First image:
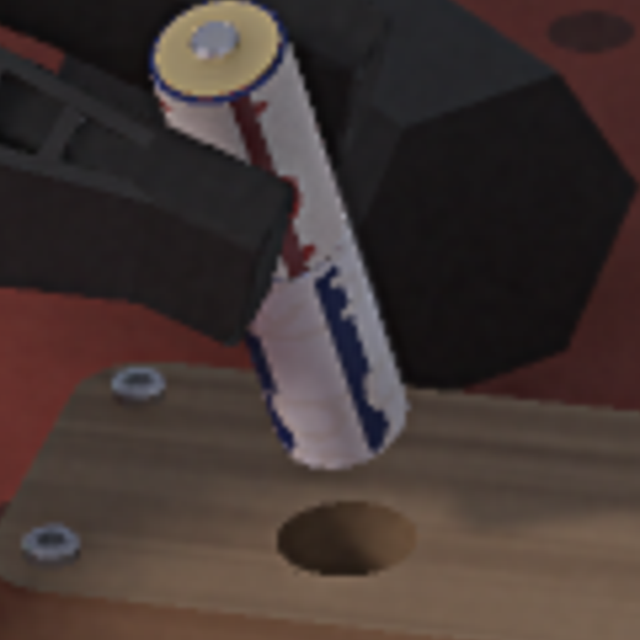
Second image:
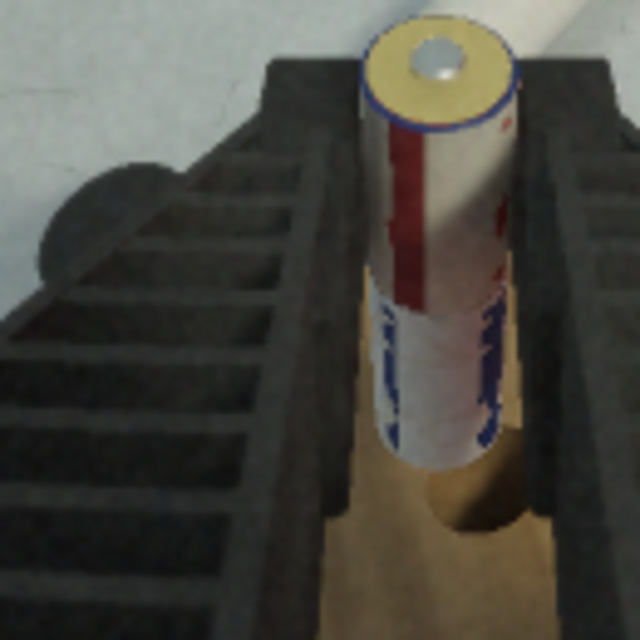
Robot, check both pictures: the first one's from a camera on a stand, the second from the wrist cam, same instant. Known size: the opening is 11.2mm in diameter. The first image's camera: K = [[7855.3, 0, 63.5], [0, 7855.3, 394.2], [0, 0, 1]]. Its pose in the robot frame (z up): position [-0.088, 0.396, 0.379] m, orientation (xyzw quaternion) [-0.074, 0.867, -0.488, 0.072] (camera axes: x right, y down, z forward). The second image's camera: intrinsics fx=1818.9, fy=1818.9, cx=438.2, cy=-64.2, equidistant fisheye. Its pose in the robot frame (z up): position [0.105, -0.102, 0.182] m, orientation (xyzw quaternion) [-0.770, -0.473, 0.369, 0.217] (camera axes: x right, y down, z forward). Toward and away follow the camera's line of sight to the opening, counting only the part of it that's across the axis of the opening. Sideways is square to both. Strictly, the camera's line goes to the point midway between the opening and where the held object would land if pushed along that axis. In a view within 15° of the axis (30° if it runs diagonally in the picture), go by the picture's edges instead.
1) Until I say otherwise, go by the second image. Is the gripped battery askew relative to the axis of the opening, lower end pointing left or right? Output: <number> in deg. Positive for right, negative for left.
-18
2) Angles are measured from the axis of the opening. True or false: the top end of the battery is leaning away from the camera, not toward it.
False
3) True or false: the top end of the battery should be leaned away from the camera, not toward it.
True
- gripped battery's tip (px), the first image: (342, 419)
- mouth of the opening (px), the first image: (346, 539)
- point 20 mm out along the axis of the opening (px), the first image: (338, 321)
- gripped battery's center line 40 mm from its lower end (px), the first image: (229, 83)
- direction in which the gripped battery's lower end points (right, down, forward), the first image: [0.24, 0.63, 0.74]
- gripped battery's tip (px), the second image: (438, 418)
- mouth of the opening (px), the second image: (485, 478)
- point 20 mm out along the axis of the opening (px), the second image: (399, 363)
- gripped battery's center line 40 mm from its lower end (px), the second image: (438, 108)
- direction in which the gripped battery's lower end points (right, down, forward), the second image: [0.00, 0.72, 0.69]
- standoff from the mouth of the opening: 11.0 mm
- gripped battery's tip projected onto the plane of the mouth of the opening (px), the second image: (484, 479)
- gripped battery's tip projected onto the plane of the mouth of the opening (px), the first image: (347, 538)
